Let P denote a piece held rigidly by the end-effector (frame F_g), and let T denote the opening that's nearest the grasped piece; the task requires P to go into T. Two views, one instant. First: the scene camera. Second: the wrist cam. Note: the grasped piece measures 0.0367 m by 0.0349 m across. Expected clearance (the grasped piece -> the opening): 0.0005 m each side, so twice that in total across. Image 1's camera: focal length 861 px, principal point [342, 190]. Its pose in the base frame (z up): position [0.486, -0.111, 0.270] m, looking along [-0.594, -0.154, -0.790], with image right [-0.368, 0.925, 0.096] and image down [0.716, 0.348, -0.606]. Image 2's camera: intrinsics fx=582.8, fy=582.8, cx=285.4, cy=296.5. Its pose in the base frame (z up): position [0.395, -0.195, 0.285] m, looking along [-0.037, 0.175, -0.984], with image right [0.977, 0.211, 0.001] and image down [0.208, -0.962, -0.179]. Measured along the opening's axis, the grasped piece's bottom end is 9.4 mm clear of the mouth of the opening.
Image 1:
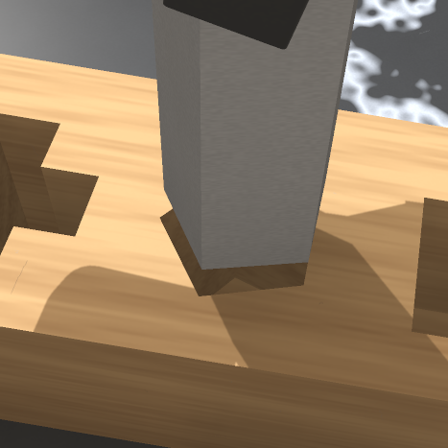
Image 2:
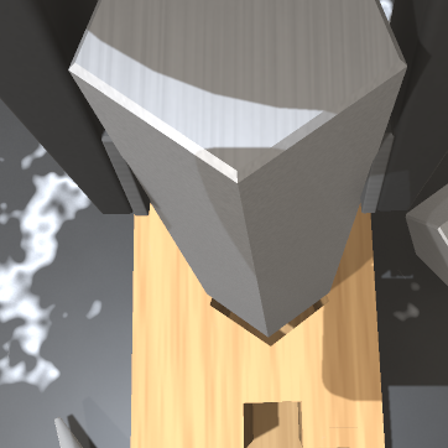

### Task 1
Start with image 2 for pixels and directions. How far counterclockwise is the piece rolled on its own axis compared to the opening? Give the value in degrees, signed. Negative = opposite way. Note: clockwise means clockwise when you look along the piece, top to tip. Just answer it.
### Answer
-1

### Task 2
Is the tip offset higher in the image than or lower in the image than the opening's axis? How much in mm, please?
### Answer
Higher, 1.1 mm

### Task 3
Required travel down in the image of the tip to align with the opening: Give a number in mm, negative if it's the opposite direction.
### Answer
+1.1

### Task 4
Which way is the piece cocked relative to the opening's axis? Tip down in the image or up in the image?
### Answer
Down

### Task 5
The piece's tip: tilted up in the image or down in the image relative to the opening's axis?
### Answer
Down
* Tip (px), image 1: [248, 208]
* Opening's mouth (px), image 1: [243, 231]
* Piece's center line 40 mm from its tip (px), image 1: [256, 84]
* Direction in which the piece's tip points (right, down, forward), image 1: [-0.12, 0.60, 0.79]
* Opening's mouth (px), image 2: [269, 284]
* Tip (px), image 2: [268, 274]
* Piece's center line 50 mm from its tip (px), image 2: [261, 218]
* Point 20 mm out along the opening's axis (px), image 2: [267, 270]
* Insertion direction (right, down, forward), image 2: [0.00, 0.18, 0.98]
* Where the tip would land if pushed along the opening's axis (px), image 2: [268, 280]
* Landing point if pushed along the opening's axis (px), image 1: [248, 232]

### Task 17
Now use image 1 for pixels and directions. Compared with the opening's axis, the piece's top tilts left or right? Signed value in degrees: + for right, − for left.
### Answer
+2

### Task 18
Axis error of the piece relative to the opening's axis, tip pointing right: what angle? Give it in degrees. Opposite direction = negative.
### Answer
-2
